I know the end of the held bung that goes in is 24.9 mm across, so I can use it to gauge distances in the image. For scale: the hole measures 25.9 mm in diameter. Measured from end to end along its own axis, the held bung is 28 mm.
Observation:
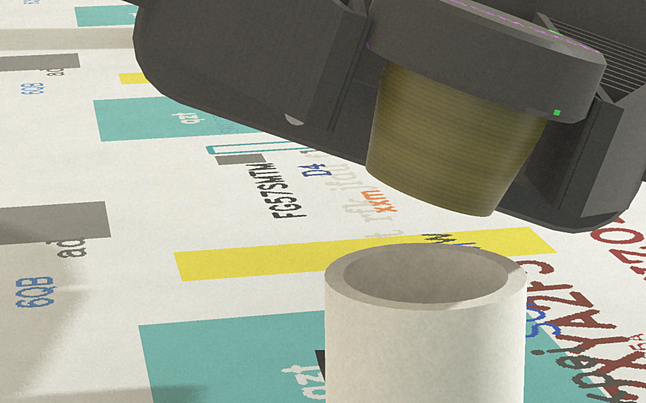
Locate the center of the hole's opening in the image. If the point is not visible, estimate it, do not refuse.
(425, 274)
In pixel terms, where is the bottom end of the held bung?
(428, 189)
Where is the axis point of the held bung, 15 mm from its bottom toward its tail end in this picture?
(464, 95)
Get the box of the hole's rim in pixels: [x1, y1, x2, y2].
[342, 248, 507, 303]
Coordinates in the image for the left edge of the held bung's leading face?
(365, 166)
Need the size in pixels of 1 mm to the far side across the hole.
2.1
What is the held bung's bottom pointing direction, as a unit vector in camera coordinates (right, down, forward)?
[-0.34, 0.92, 0.21]
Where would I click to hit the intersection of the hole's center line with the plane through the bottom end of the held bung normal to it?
(426, 176)
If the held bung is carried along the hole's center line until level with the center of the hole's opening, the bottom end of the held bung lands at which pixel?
(427, 290)
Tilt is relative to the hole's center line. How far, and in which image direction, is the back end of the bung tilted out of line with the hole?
20° to the right
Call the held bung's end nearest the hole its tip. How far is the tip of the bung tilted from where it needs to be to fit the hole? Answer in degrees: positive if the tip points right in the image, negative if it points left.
-20°
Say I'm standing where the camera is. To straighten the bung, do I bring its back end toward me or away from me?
Toward
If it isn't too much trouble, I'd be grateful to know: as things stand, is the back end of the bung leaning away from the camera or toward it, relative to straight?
Away
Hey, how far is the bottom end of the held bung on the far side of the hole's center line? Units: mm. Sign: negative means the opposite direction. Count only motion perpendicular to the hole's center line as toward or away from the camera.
-7.4
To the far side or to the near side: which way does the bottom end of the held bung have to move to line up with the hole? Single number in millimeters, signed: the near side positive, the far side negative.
-7.4
